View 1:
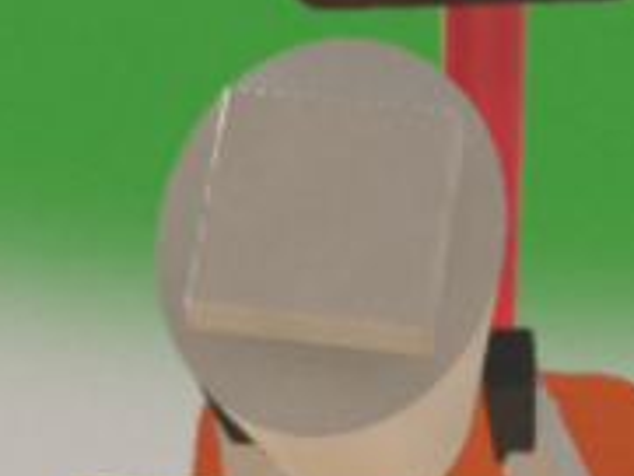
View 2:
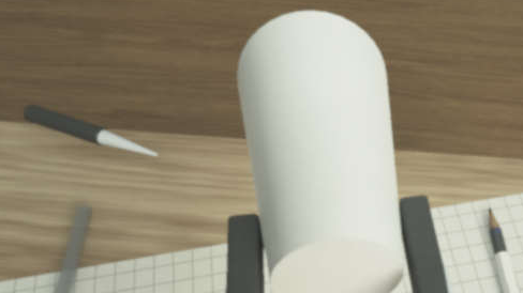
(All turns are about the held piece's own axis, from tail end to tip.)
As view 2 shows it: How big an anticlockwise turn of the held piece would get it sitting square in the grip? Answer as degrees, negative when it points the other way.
-4.9
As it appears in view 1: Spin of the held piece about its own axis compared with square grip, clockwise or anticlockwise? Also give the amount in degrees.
Clockwise, 4.9°
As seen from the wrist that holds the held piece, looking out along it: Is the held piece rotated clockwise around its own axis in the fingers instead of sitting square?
No
